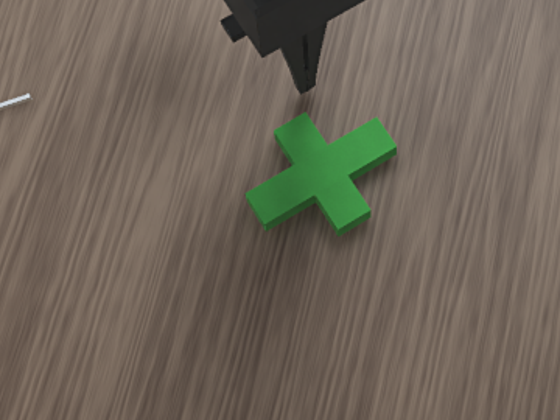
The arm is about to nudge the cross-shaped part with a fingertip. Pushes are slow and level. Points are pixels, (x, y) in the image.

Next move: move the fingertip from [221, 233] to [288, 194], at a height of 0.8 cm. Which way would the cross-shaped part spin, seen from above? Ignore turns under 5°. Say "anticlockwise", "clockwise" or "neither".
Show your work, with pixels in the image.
In the image, it goes mostly right.
The center of mass is at [321, 173].
The push's line passes through the center of mass.
Pushing right, through the center of mass, slides it with almost no turn.
Answer: neither
